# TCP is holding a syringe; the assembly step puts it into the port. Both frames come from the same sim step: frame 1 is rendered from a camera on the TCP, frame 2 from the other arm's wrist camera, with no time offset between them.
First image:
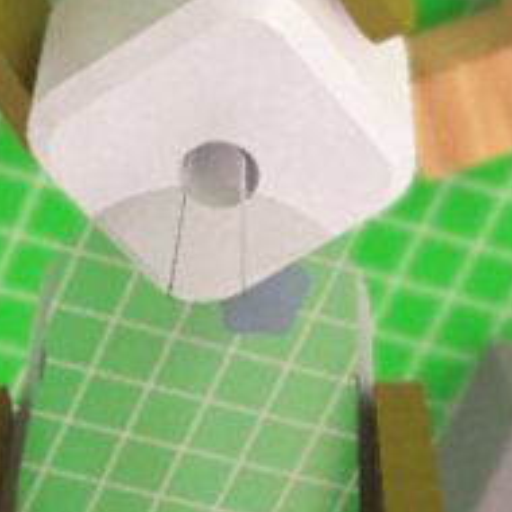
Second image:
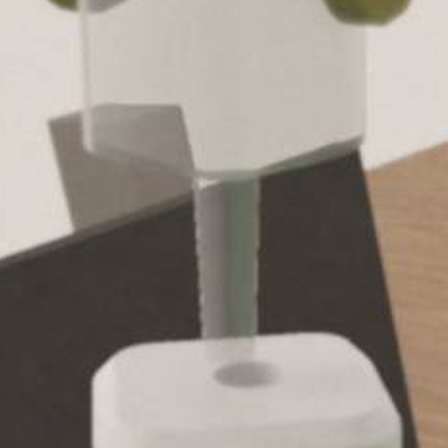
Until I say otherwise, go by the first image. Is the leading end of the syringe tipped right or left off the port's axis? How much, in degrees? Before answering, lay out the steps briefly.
Leading end at (216, 162)
30 mm back along its center line: (196, 427)
If it were straight, that would be at (202, 426)
The difference has a component of 6.1 px left
At about 15.24 px/mm, that's 6.1 / 15.24 = 0.4 mm
Its back end leans asin(0.4 / 30) = 1° that way, so its leading end points right
Answer: right, 1°

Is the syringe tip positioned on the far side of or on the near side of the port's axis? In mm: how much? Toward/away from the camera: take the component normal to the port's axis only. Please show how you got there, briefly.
The first image: leading end at (216, 162), port at (218, 175)
The second image: leading end at (229, 354), port at (249, 374)
Let g be the gap along the axis, d the offset away from the first image's camera, and s the offset to the right in the first image
s ≈ -0.2 mm
In the first image it looks -1.0 mm out along the axis: 0.58 g + 0.81 d = -1.0
In the second image it looks 1.7 mm out along the axis: 0.94 g + 0.29 d + 0.2 s = 1.7
Solving: g = 2.9 mm, d = -3.3 mm
Answer: near side, 3.3 mm
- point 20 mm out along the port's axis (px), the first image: (209, 337)
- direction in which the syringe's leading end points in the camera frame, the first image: [0.01, -0.49, 0.87]
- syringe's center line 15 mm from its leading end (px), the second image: (226, 187)
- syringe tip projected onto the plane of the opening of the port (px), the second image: (230, 386)
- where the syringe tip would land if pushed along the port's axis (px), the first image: (218, 141)
